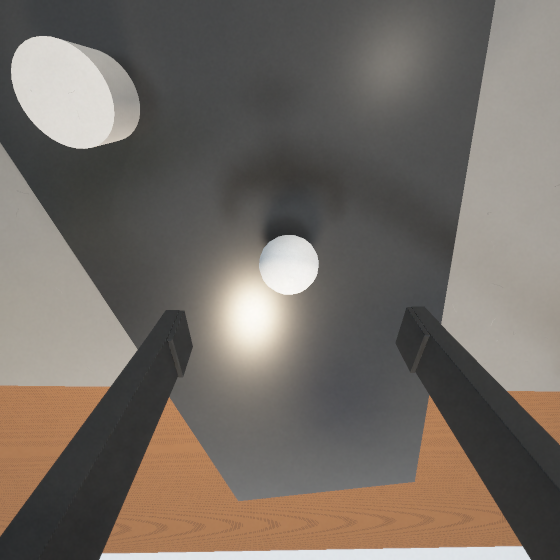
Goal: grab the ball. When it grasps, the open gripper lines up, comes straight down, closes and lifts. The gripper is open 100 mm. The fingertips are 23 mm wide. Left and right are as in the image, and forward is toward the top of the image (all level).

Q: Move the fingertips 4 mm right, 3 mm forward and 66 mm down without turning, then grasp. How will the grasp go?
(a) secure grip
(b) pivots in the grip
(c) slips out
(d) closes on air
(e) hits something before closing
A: a

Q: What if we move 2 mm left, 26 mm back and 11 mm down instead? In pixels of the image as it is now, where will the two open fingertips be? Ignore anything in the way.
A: [199, 350] and [378, 347]

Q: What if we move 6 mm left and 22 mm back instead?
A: [185, 361] and [379, 357]
